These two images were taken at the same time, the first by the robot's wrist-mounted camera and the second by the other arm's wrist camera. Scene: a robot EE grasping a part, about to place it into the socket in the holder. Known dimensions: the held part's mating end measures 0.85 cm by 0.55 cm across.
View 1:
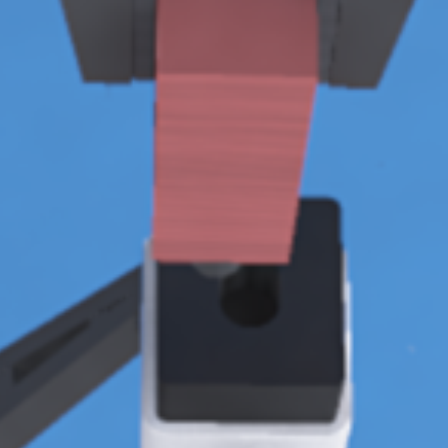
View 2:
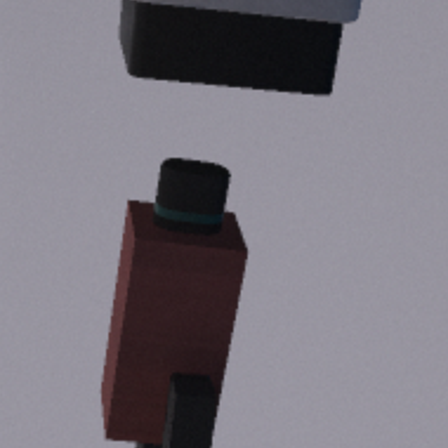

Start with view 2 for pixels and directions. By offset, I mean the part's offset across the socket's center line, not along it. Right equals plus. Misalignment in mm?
-1.4 mm

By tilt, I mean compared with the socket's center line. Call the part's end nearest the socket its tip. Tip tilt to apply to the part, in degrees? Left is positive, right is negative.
+2°

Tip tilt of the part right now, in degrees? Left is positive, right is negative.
-2°

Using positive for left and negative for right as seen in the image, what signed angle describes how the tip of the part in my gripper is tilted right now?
-2°

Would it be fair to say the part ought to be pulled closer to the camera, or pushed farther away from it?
pushed
